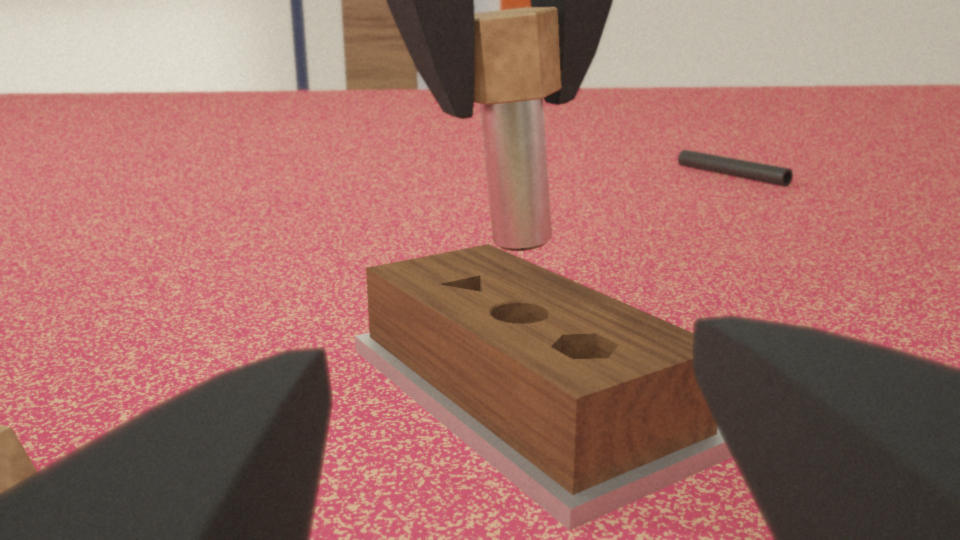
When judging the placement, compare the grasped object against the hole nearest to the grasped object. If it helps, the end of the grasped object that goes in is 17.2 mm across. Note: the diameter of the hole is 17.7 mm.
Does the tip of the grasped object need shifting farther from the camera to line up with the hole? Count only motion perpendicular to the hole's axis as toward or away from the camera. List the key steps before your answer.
Leading end at x=522, y=241, hole at x=520, y=311
Gap along the axis ≈ 22.8 mm
Pushed straight in, it lands at x=521, y=315
Its miss has a component of 3.7 px closer to the camera
Scale that way ≈ 1.25 px/mm
Offset = 3.7 / 1.25 = 3.0 mm
Answer: yes
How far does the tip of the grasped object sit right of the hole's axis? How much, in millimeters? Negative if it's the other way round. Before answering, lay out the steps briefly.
Leading end at x=522, y=241, hole at x=520, y=311
Gap along the axis ≈ 22.8 mm
Pushed straight in, it lands at x=521, y=315
Its miss has a component of 1.6 px right
Scale that way ≈ 3.34 px/mm
Offset = 1.6 / 3.34 = 0.5 mm
Answer: 0.5
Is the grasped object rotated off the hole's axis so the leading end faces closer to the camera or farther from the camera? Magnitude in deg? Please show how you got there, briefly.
If it were straight, the grasped object would be seen about 73° from end-on
It's seen about 70° from end-on
Its tail end leans 73 - 70 = 3° closer to the camera, so its leading end points farther from the camera
Answer: farther, 3 degrees
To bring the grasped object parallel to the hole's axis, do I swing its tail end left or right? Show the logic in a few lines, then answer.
Leading end at x=522, y=241
50 mm back along its center line: x=507, y=64
If it were straight, that would be at x=525, y=62
The difference has a component of 17.6 px left
At about 3.77 px/mm, that's 17.6 / 3.77 = 4.7 mm
Its tail end leans asin(4.7 / 50) = 5° that way, so its leading end points right
Answer: right
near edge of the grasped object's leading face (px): x=522, y=250
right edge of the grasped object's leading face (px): x=548, y=240
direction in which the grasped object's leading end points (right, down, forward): [0.10, 0.92, 0.37]
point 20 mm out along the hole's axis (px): x=521, y=248
